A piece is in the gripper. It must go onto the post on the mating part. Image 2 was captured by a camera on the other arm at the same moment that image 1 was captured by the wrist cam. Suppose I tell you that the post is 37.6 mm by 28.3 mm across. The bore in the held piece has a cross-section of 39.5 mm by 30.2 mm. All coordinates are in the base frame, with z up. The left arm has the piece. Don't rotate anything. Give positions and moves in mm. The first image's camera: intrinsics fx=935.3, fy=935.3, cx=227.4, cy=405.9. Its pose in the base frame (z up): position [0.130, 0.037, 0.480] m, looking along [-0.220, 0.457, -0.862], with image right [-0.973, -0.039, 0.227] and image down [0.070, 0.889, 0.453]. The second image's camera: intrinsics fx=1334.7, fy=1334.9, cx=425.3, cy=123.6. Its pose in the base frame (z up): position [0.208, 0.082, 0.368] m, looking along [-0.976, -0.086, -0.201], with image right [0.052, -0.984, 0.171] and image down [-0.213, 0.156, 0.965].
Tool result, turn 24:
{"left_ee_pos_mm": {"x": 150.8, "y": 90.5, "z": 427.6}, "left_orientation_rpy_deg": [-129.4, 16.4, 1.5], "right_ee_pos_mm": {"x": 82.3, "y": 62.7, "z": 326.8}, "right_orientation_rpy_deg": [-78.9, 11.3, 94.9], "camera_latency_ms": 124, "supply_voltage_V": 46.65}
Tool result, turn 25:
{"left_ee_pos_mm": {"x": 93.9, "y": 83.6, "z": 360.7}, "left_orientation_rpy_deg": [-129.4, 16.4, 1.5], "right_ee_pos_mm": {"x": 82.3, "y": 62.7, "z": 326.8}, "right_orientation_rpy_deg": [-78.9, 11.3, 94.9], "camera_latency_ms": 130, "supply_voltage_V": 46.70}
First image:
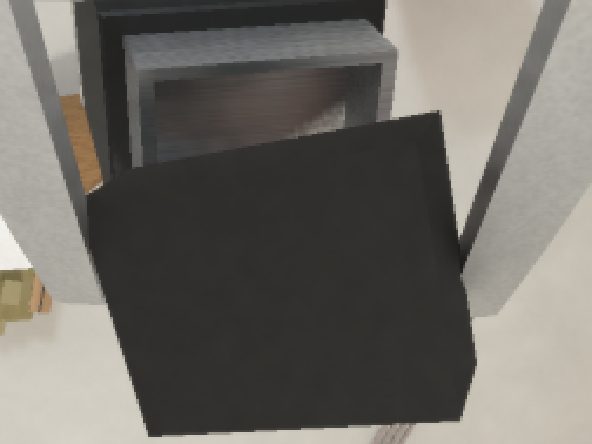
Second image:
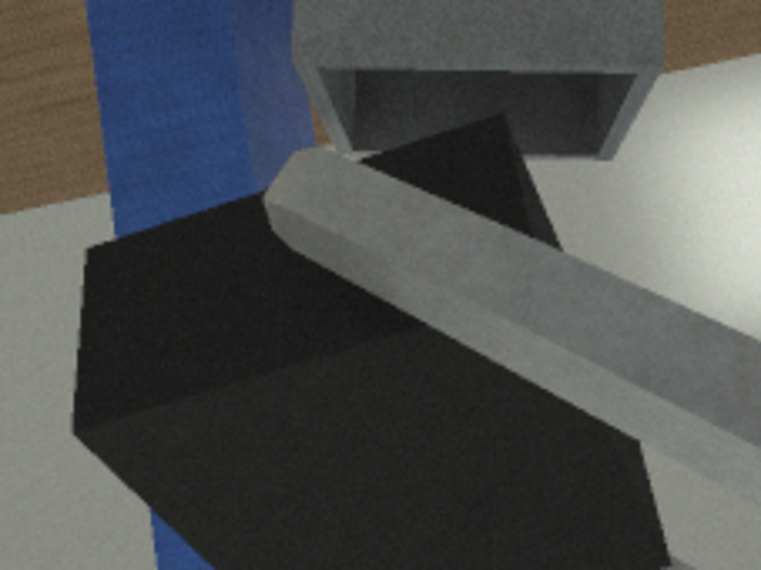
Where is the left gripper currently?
{"x": 93.9, "y": 83.6, "z": 360.7}
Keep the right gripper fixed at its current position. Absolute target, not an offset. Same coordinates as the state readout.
{"x": 82.3, "y": 62.7, "z": 326.8}
